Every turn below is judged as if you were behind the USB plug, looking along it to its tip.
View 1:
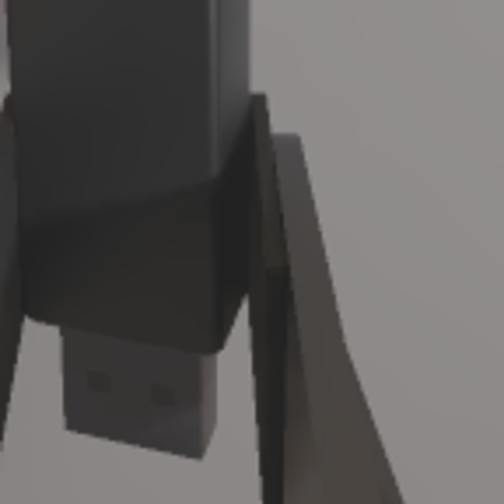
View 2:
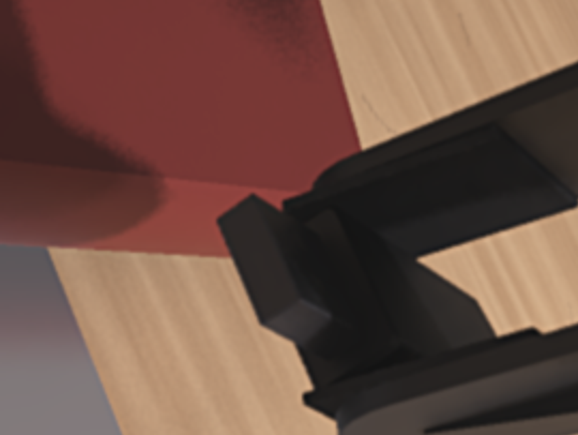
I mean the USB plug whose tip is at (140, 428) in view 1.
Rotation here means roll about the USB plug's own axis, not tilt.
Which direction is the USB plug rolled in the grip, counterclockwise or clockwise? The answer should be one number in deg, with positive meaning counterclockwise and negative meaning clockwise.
-17
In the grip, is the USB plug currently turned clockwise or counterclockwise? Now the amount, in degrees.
Clockwise, 17°
